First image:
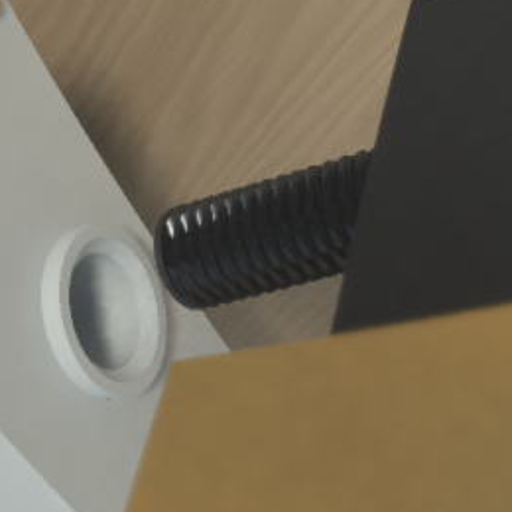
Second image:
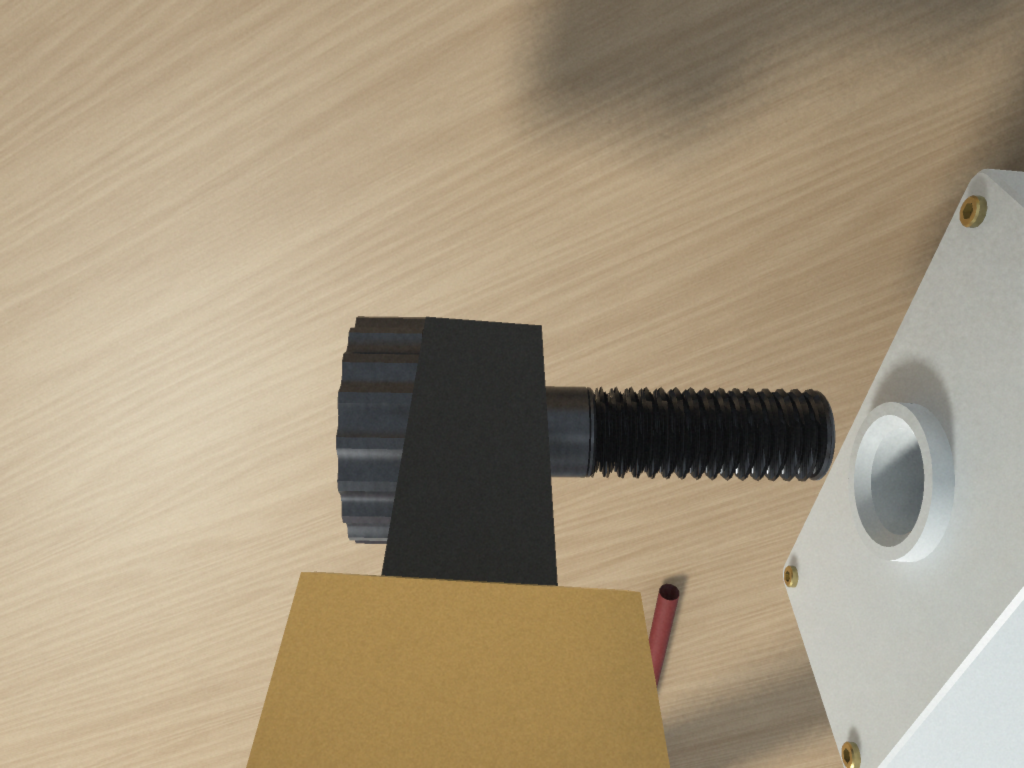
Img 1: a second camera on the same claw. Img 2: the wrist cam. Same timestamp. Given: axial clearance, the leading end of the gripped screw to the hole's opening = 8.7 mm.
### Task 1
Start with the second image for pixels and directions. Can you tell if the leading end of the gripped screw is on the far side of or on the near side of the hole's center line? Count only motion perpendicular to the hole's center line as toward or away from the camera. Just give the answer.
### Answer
far side

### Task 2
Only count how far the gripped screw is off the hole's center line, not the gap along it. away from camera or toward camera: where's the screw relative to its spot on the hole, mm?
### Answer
away from camera, 6.6 mm

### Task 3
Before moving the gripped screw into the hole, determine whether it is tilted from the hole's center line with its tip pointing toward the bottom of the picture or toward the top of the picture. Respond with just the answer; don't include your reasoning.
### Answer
up

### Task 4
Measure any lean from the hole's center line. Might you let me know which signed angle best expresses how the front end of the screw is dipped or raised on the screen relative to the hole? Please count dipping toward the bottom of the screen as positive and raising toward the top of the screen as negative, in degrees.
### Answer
-3.1°

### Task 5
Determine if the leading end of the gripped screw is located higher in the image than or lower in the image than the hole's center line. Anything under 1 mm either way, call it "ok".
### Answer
higher

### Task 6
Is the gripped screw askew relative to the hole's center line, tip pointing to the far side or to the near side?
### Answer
near side

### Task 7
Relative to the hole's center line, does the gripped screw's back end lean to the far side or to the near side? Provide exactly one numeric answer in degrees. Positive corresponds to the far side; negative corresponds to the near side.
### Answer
2.9
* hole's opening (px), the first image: [115, 309]
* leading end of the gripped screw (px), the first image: [184, 259]
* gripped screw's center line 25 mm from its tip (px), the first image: [326, 219]
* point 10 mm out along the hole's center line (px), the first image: [170, 299]
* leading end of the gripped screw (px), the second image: [817, 435]
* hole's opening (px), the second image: [886, 480]
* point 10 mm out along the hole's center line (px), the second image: [826, 476]
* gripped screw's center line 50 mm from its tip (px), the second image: [524, 431]
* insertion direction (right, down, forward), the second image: [1.00, 0.07, 0.05]
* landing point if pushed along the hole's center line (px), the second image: [867, 438]
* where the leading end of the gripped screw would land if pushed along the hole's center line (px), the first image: [138, 268]
